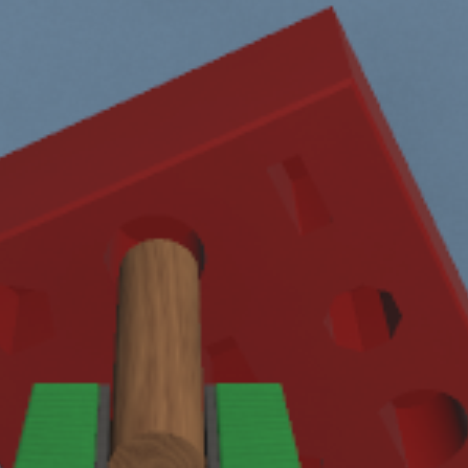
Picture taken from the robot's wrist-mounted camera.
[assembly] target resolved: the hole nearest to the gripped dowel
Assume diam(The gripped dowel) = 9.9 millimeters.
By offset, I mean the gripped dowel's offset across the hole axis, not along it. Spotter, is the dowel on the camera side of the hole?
No
